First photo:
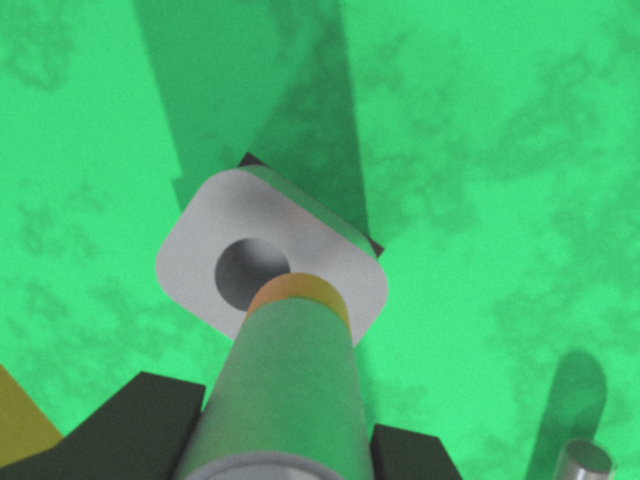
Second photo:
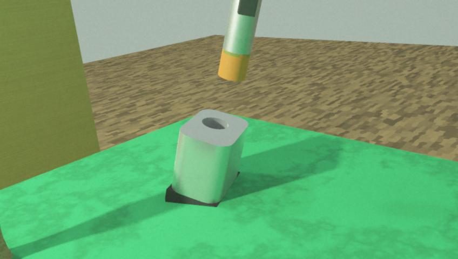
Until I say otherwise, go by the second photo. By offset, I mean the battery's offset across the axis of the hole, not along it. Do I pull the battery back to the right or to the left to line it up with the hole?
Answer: left
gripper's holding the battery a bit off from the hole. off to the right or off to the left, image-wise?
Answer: to the right
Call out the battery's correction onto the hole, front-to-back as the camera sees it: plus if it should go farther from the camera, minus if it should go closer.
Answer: +14.0 mm
